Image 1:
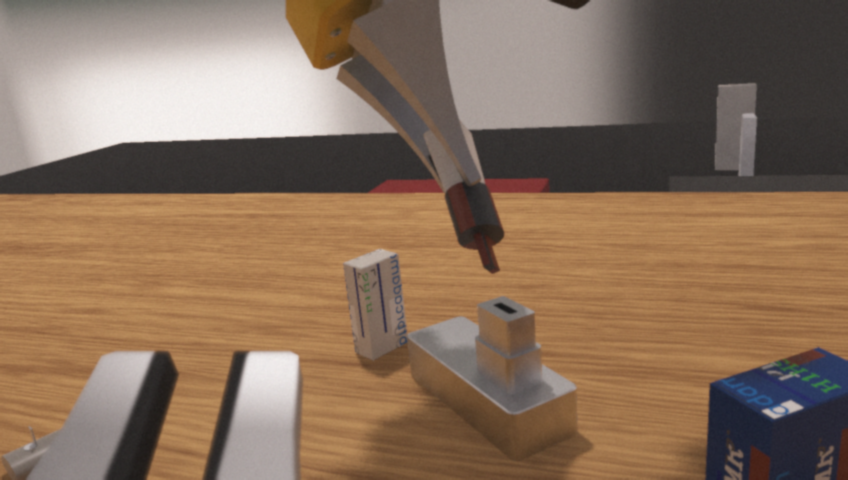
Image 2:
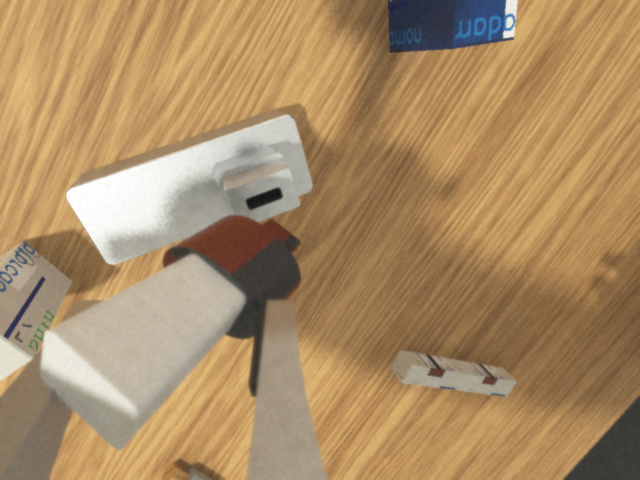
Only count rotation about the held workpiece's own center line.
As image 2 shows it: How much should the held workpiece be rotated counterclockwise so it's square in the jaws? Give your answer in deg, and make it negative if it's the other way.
30
